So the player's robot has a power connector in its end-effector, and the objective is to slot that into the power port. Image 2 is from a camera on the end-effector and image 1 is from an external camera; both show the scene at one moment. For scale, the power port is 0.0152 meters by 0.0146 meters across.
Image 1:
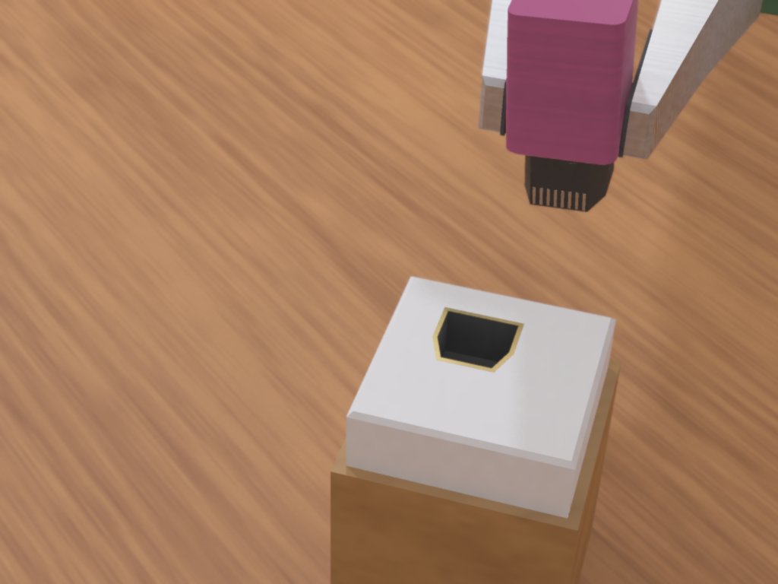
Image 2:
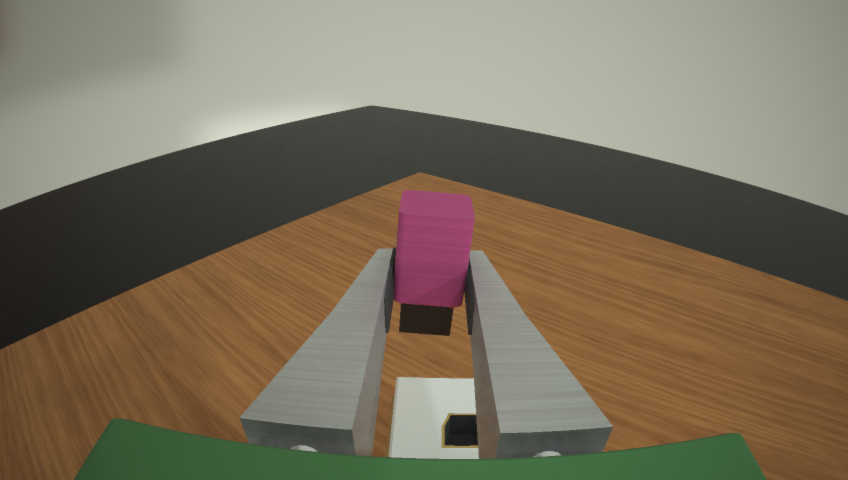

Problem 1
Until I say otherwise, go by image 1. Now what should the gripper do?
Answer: Tilt the power connector's rear end 4.0 deg right, pivoting on its lower end. Move the power connector 1.43 cm left and 0.73 cm to the far side. Then guide it straight in.
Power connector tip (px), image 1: [566, 187]
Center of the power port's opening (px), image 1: [474, 340]
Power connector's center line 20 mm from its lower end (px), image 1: [570, 90]
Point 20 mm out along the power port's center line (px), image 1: [481, 264]
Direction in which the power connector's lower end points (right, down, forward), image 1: [0.04, 0.78, 0.62]
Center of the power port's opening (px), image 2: [465, 430]
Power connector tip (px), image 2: [424, 320]
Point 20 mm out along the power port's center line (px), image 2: [470, 391]
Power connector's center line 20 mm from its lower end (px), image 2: [430, 263]
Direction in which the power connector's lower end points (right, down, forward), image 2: [-0.08, 0.90, 0.42]
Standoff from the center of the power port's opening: 4.54 cm
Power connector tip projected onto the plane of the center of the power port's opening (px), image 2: [423, 419]
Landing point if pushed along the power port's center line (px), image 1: [542, 372]

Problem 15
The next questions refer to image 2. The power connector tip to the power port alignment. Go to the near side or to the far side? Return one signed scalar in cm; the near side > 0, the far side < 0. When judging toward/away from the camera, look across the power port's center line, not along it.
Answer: 0.41

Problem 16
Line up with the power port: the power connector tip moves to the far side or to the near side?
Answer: Near side
